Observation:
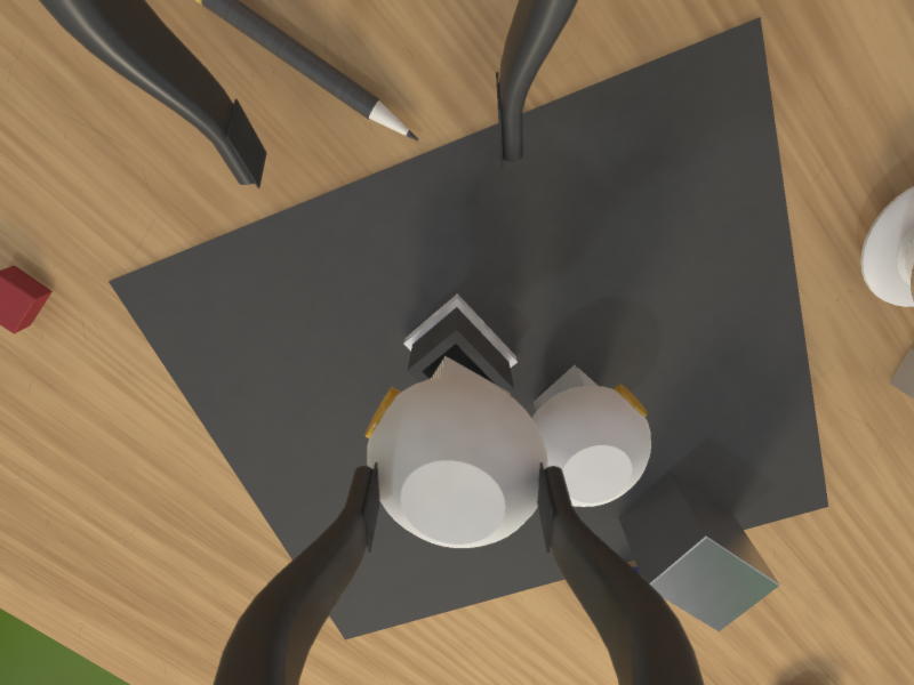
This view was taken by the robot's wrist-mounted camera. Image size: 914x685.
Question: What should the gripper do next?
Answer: Tilt the held piece's tail end 3° to the right, pivoting on its tip. Roll it 18° clockwise, as seen from its tail end. Move the held piece 1.6 mm to the left and 8.1 mm away from the viewer. Then guide it straight in.

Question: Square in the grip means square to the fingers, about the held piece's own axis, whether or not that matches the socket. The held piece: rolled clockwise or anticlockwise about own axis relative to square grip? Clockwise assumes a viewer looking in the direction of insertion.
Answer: Clockwise

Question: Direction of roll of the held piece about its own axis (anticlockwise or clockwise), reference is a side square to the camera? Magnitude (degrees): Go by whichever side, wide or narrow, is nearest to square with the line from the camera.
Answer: Clockwise, 25°

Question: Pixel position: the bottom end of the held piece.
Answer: (465, 393)

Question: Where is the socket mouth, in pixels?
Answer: (461, 380)

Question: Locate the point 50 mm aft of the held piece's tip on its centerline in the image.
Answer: (457, 464)

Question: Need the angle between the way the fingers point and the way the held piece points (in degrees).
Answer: 4°

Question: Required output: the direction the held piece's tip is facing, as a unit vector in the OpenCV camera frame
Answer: [0.06, -0.37, 0.93]

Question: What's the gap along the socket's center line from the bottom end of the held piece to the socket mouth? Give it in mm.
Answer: 26.9 mm

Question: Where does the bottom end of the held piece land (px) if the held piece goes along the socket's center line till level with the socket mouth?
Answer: (464, 363)
